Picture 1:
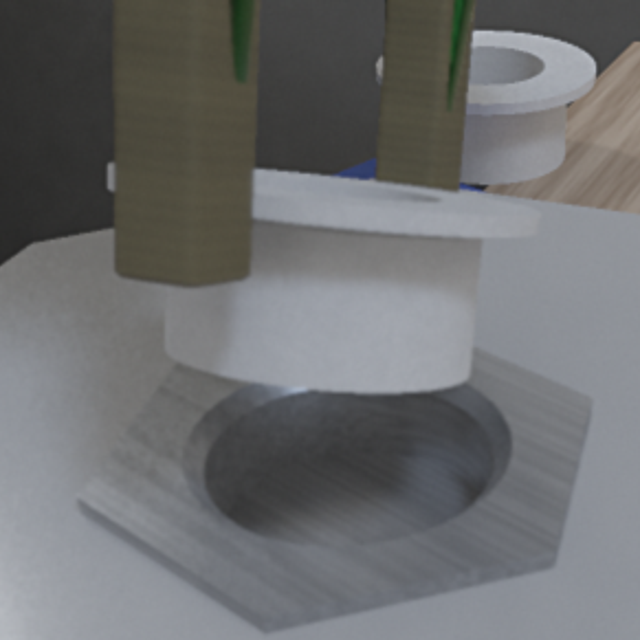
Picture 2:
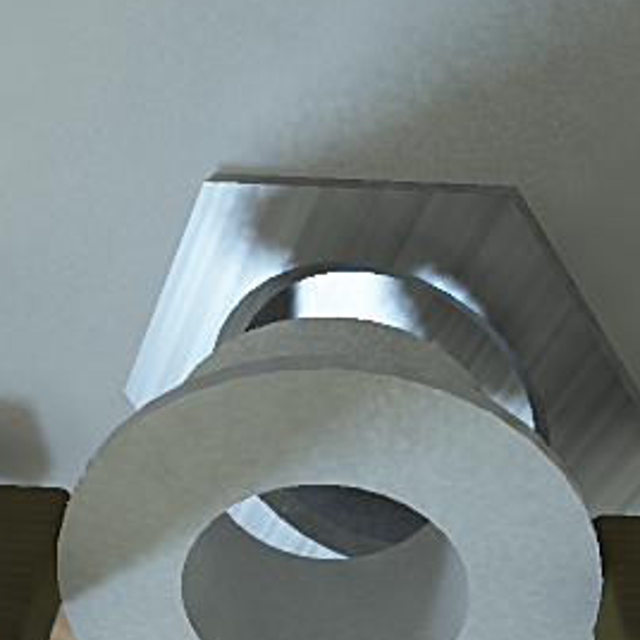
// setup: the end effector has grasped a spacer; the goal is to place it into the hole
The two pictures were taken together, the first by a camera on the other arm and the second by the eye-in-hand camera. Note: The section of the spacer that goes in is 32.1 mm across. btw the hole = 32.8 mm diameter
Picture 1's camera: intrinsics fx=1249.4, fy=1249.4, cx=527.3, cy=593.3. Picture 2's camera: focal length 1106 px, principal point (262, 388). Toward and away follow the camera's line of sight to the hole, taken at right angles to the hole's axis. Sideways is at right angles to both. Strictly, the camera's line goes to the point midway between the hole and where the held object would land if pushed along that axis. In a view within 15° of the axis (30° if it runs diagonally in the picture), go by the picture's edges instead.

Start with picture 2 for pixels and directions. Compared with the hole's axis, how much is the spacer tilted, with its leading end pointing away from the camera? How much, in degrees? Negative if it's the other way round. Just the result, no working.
+10

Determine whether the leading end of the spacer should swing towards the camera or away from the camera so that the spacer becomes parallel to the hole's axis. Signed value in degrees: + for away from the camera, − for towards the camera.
-10

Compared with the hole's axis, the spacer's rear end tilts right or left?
right

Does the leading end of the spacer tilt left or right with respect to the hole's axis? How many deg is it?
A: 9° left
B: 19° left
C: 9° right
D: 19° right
B

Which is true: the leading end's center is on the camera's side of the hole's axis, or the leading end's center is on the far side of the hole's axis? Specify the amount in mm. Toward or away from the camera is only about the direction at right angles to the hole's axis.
camera's side, 2 mm

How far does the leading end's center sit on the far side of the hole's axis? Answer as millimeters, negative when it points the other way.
-2
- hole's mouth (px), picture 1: (349, 444)
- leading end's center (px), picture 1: (320, 358)
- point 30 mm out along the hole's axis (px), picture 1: (323, 184)
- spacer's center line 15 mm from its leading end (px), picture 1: (328, 213)
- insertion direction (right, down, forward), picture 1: [-0.01, 0.76, 0.65]
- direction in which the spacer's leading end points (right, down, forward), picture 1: [-0.11, 0.93, 0.35]
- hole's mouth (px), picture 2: (368, 427)
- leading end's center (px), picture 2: (329, 465)
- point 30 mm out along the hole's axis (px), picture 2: (237, 621)
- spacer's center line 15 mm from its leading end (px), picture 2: (324, 576)
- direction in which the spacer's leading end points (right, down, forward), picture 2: [0.08, -0.54, 0.83]
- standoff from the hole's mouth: 11 mm
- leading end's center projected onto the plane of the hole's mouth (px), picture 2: (369, 407)
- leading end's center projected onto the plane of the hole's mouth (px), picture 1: (329, 440)

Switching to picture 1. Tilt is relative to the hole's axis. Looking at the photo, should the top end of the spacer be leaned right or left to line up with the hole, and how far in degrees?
Left, 9°

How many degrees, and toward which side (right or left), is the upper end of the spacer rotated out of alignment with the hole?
9° to the right
